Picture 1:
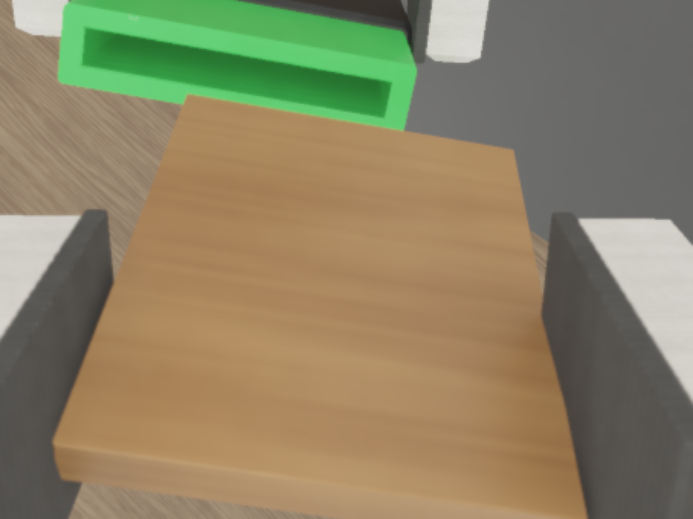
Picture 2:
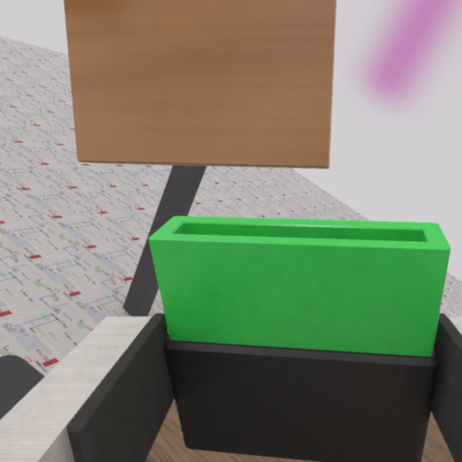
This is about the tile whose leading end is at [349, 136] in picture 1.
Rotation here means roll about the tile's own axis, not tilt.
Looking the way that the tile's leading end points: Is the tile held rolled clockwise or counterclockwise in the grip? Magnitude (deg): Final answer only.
clockwise, 9°
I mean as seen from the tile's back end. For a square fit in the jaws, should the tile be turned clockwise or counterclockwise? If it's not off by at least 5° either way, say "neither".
counterclockwise
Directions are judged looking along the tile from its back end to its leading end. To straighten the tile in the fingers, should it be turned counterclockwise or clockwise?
counterclockwise
